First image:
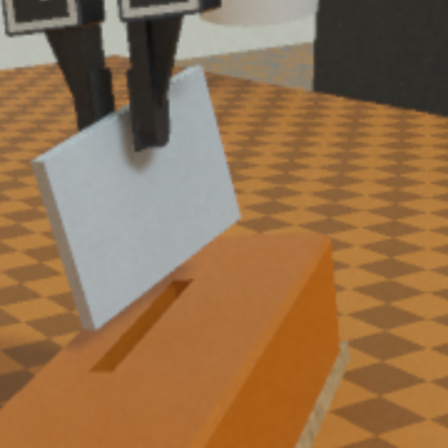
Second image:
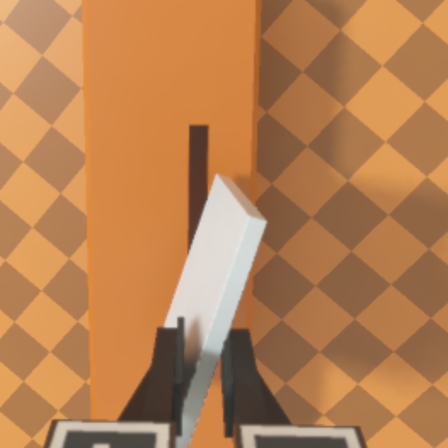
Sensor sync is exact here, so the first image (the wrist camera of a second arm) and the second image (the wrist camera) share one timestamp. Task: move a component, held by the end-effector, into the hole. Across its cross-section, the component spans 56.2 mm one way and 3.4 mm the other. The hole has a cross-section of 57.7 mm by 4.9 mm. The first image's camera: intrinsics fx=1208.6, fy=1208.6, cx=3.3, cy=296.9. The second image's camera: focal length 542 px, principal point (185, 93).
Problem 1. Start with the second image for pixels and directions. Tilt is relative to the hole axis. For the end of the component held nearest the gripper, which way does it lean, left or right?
right
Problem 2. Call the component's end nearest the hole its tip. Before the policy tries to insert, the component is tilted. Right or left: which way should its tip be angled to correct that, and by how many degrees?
Right, 6 degrees
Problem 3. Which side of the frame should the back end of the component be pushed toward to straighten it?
Left
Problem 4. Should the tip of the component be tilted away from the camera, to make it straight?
No
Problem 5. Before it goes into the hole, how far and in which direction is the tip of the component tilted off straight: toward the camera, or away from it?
7° away from the camera
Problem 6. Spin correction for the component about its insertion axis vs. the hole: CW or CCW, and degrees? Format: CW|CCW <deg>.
CCW 19
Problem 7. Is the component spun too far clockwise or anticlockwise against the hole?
clockwise
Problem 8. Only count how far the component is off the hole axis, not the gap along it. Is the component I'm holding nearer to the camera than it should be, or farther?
It's farther than it should be.
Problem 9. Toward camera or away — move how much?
9 mm toward the camera.
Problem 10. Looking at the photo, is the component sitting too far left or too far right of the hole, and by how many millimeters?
Too far left, 3 mm
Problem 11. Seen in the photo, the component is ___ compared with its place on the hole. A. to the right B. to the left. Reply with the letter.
B
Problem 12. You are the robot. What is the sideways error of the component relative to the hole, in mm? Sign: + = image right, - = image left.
-3 mm
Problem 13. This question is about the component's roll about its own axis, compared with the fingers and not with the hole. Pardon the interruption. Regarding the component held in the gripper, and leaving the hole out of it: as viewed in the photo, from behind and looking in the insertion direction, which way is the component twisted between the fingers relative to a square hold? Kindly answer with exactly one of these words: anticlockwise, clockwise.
clockwise
